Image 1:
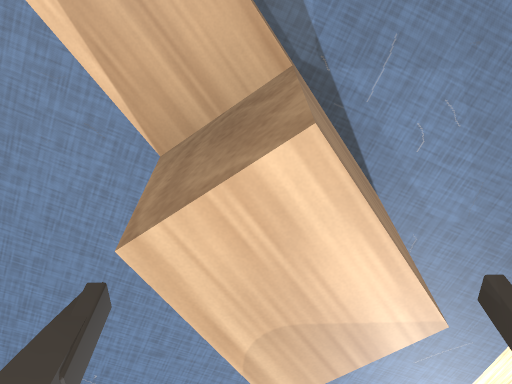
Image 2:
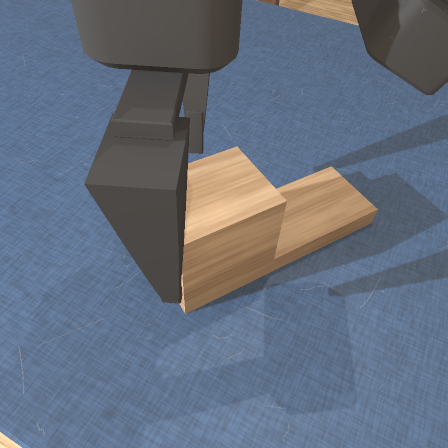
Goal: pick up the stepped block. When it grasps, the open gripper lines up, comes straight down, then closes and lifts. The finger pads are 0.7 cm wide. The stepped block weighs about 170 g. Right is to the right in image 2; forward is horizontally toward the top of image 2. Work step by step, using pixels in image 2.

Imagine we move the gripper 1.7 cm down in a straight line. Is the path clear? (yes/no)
Path of the gripper's tip: (185, 213) to (186, 232)
Height above the table: 5.1 cm to 3.4 cm
Nothing is in the way.
Answer: yes
